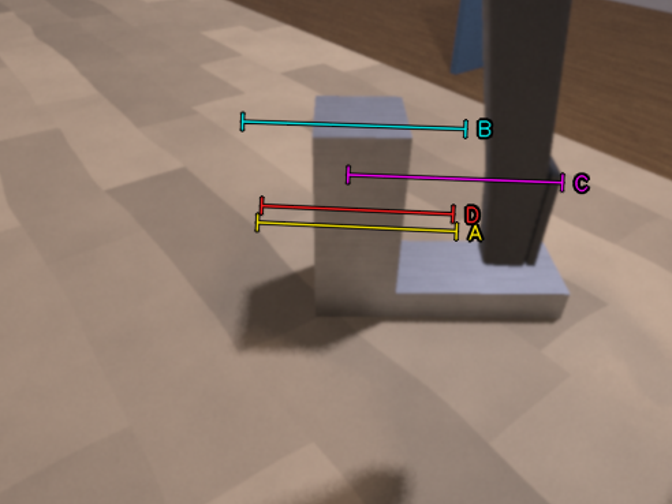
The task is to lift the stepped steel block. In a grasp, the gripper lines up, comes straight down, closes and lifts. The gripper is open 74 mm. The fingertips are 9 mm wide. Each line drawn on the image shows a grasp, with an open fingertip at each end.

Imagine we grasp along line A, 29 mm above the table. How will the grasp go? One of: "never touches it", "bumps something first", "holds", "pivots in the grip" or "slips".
holds
